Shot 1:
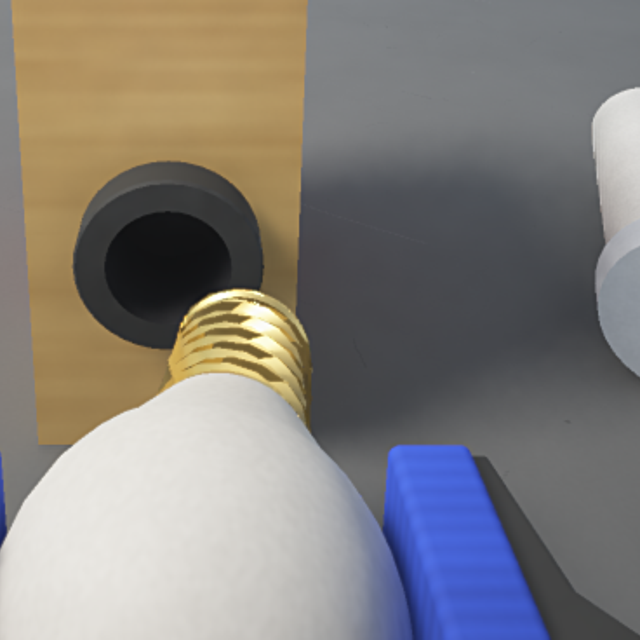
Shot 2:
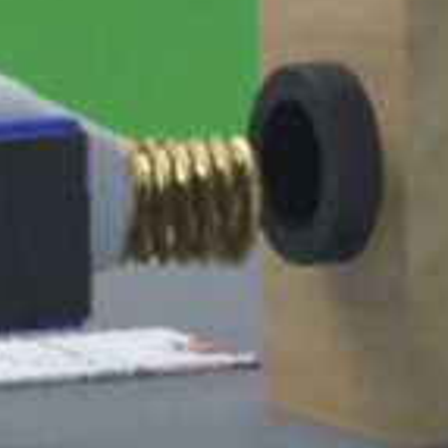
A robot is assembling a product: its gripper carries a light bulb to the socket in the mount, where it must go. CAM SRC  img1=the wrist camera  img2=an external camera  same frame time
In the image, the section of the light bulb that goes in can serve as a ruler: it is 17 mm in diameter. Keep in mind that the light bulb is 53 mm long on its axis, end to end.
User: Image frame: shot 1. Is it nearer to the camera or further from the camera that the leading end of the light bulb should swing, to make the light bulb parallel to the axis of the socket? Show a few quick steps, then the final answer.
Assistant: If it were straight, the light bulb would be seen about 38° from end-on
It's seen about 34° from end-on
Its back end leans 38 - 34 = 4° nearer to the camera, so its leading end points further from the camera
So: nearer
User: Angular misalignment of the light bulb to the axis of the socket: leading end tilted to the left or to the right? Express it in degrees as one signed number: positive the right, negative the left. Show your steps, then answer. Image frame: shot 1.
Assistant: Leading end at [244, 348]
30 mm back along its center line: [208, 557]
If it were straight, that would be at [265, 582]
The difference has a component of 56.8 px to the left
At about 11.6 px/mm, that's 56.8 / 11.6 = 4.9 mm
Its back end leans asin(4.9 / 30) = 9° that way, so its leading end points to the right
So: +9
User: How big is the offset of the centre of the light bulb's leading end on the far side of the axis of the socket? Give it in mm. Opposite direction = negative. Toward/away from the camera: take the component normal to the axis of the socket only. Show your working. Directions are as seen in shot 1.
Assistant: Shot 1: leading end at [244, 348], socket at [168, 269]
Shot 2: leading end at [241, 203], socket at [290, 165]
Let g be the gap along the axis, d the offset away from shot 1's camera, and s the offset to the right in shot 1
s ≈ 9.7 mm
In shot 1 it looks 8.8 mm out along the axis: 0.54 g + 0.84 d - 0.07 s = 8.8
In shot 2 it looks 6.3 mm out along the axis: 0.89 g + 0.04 d - 0.45 s = 6.3
Solving: g = 11.8 mm, d = 3.7 mm
So: +3.7
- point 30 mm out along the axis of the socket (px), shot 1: [158, 441]
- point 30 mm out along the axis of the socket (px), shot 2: [76, 180]
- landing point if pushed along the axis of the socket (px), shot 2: [327, 196]
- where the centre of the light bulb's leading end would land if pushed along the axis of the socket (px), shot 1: [238, 290]
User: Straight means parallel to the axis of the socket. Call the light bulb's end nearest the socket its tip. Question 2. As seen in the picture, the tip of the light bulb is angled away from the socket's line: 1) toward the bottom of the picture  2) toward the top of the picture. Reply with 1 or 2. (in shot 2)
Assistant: 1
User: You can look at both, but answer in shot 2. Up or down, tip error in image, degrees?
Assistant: Down 5°
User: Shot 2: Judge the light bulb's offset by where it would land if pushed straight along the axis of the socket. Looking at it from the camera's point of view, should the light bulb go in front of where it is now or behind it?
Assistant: behind
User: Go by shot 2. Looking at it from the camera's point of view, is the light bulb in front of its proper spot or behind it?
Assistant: front
